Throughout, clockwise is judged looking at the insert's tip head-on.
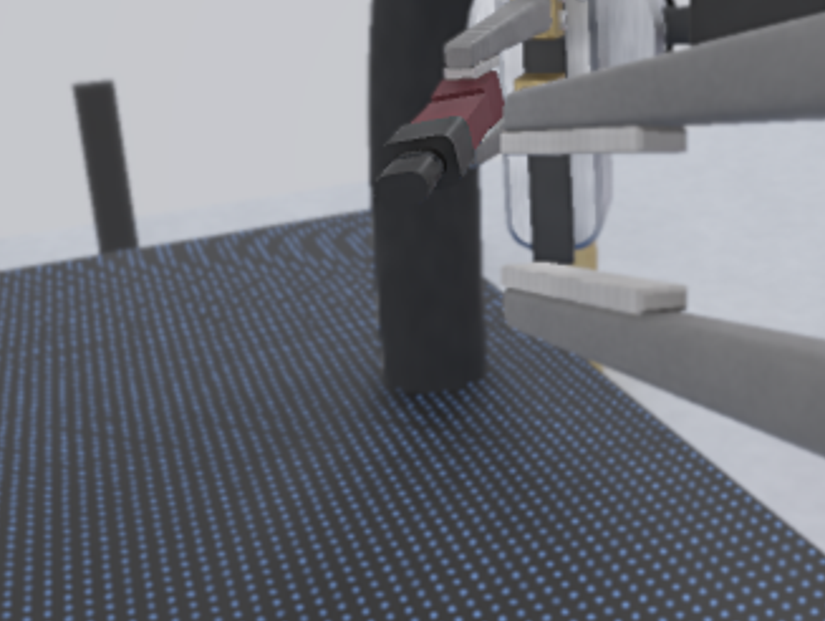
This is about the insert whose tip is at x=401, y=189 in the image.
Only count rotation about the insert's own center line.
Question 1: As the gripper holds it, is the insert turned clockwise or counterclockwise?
Counterclockwise
